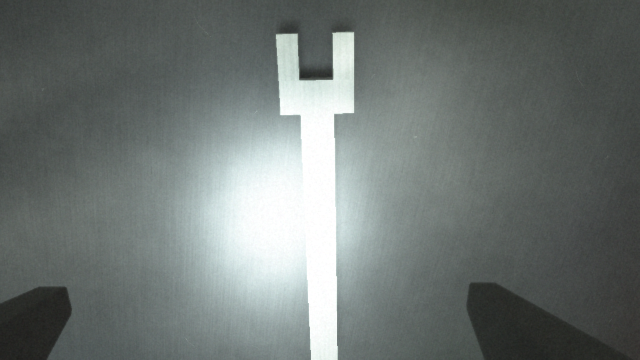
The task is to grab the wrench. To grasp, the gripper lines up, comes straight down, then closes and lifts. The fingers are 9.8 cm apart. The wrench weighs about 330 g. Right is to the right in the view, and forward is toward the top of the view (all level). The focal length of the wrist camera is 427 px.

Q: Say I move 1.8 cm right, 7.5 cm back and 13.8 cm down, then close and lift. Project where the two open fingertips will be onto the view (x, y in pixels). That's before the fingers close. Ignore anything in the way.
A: [244, 261] and [404, 260]

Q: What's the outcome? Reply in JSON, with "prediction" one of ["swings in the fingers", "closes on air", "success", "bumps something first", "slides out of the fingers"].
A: {"prediction": "success"}
